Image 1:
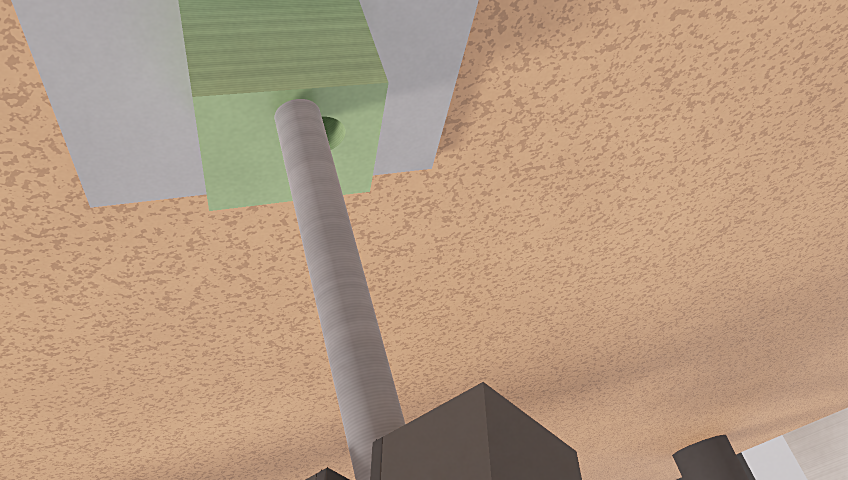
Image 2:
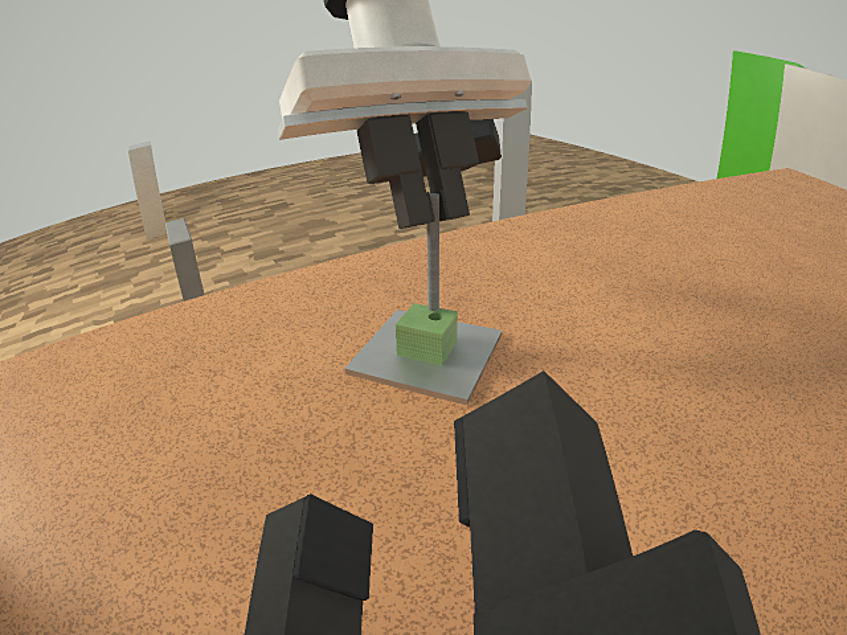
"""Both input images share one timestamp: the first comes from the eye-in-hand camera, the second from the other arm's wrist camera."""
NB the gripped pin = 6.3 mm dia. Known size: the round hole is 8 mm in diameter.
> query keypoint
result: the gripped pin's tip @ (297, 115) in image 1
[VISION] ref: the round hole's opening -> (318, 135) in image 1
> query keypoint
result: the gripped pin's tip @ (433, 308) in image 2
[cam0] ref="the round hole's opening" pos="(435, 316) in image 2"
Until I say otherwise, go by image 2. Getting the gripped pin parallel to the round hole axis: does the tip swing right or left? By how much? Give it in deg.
left, 0.2 degrees
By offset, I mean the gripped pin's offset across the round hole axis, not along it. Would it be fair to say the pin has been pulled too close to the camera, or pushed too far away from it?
pushed
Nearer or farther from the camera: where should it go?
nearer
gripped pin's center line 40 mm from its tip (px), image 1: (364, 382)
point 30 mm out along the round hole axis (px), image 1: (366, 311)
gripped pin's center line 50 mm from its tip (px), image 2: (433, 222)
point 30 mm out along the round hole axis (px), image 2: (435, 266)
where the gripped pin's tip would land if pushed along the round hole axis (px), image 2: (433, 310)
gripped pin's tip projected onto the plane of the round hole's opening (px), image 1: (295, 108)
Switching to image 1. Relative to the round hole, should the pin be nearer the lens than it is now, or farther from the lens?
Farther
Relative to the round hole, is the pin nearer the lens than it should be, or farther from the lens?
Nearer
